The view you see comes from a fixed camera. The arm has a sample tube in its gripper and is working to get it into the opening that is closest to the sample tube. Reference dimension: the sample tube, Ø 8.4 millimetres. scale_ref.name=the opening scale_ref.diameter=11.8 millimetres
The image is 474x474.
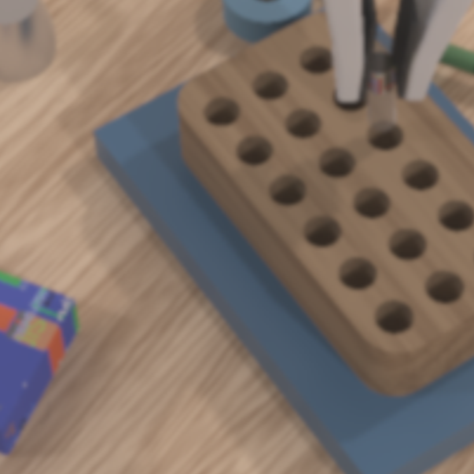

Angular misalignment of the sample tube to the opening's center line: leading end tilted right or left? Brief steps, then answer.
Leading end at (382, 121)
30 mm back along its center line: (380, 62)
If it were straight, that would be at (385, 60)
The difference has a component of 5.2 px left
At about 3.38 px/mm, that's 5.2 / 3.38 = 1.5 mm
Its top leans asin(1.5 / 30) = 3° that way, so its leading end points right
So: right
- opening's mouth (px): (384, 135)
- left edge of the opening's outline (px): (366, 134)
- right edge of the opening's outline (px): (403, 136)
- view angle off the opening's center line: 37°
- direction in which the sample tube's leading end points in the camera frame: [0.08, 0.56, 0.83]
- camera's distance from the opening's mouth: 63.3 cm
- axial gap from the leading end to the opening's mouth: 7.7 mm
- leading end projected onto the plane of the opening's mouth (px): (381, 136)
